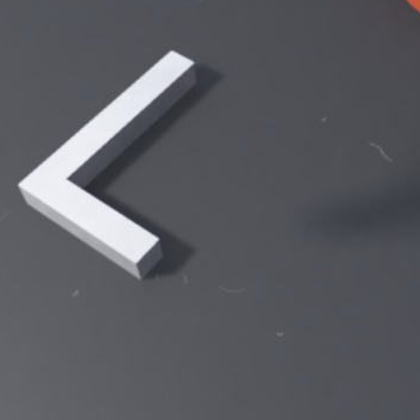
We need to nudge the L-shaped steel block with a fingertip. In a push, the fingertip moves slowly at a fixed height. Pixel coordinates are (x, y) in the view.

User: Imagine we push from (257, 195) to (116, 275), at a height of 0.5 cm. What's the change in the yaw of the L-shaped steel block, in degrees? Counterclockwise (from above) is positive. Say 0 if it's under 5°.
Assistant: -24
